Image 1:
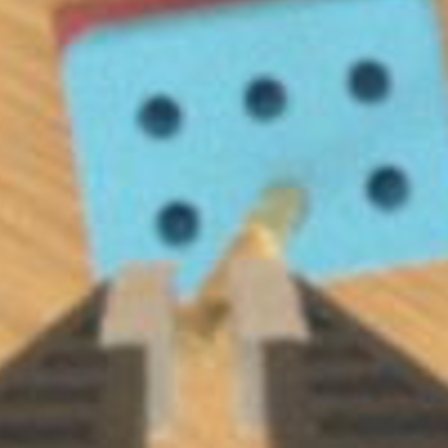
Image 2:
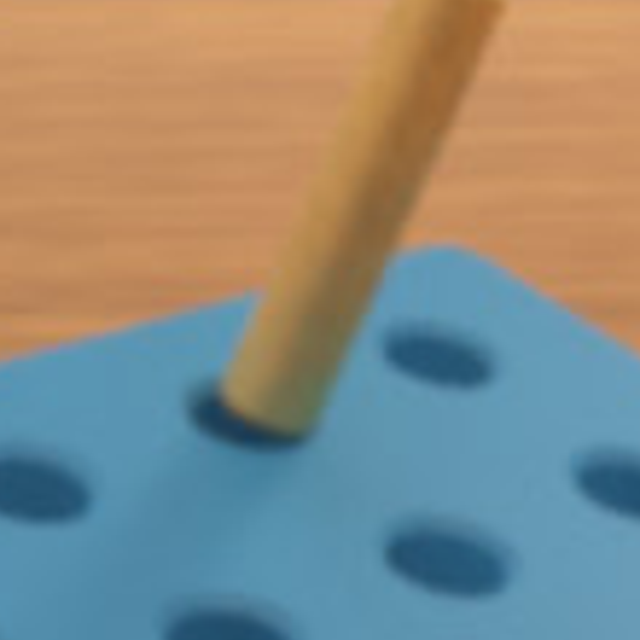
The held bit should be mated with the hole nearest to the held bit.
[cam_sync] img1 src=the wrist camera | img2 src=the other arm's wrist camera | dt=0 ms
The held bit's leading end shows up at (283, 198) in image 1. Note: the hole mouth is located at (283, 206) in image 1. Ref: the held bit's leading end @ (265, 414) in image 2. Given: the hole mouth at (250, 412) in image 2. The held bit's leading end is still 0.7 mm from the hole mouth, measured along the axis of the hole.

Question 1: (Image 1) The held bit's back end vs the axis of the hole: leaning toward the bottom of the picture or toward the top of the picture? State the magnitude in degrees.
down, 0.1 deg
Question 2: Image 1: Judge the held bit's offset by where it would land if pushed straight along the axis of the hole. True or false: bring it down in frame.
True
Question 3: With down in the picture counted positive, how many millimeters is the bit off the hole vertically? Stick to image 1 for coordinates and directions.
-1 mm
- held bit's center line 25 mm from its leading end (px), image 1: (257, 239)
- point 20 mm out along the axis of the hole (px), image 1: (294, 239)
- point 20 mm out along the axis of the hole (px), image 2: (324, 117)
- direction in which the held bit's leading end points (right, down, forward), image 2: [-0.41, 0.90, 0.13]
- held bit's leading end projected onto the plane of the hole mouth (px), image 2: (262, 424)
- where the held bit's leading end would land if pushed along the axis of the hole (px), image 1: (283, 197)
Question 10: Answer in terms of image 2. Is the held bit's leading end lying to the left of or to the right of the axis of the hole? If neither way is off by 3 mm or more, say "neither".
neither
